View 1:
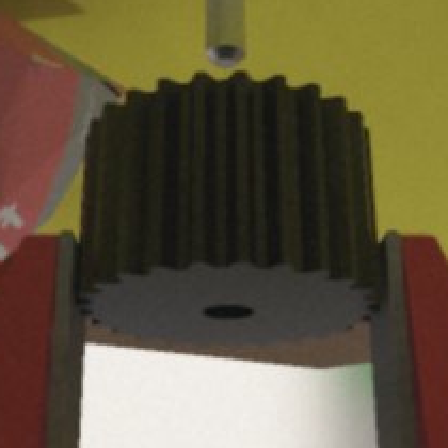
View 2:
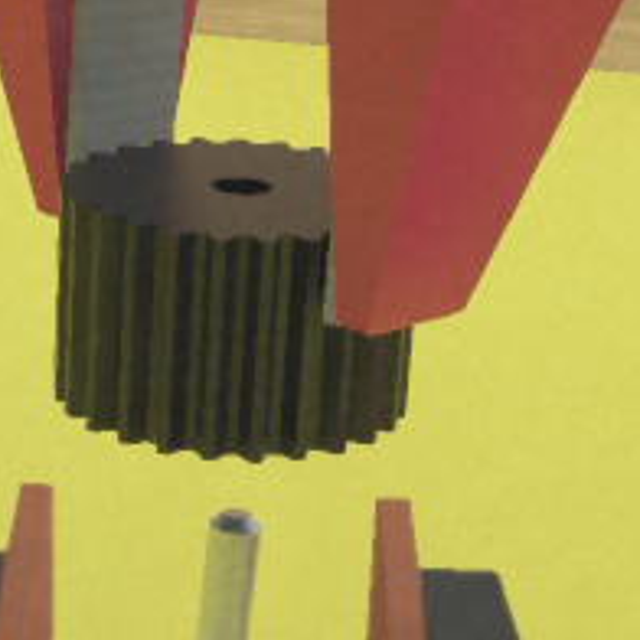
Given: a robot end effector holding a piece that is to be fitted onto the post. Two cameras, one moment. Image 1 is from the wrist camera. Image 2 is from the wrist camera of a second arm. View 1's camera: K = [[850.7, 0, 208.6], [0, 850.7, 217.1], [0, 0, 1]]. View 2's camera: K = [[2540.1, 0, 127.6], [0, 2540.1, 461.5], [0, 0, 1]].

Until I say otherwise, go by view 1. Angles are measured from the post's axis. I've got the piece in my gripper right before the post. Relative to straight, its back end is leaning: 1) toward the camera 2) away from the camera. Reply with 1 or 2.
1
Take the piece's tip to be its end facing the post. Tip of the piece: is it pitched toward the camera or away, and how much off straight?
Away, 5°
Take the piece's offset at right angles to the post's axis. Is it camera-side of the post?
Yes.
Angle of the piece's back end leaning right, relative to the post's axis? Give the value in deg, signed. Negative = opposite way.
0
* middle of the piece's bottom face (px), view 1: (227, 146)
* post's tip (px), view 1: (225, 63)
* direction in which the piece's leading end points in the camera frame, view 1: [0.00, -0.92, 0.38]
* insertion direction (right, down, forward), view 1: [0.00, -0.95, 0.30]
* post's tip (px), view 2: (237, 513)
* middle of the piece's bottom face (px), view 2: (229, 395)
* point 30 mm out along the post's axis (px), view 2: (269, 251)
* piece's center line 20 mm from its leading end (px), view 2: (240, 217)
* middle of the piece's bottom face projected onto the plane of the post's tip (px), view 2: (214, 517)
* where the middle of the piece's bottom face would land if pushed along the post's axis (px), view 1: (226, 52)
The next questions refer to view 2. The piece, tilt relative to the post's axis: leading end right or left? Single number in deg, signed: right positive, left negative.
+3
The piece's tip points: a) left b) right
b
